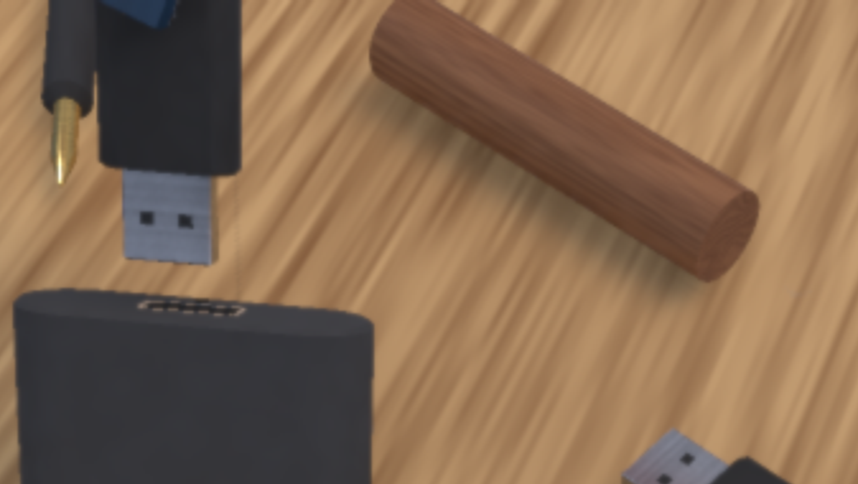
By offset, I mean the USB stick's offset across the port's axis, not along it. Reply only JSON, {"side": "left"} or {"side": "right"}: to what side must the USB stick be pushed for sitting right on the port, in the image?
{"side": "right"}
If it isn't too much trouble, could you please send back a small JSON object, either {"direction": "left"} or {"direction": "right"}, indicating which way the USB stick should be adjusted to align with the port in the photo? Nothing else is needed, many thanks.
{"direction": "right"}
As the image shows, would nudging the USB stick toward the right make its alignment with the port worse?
No
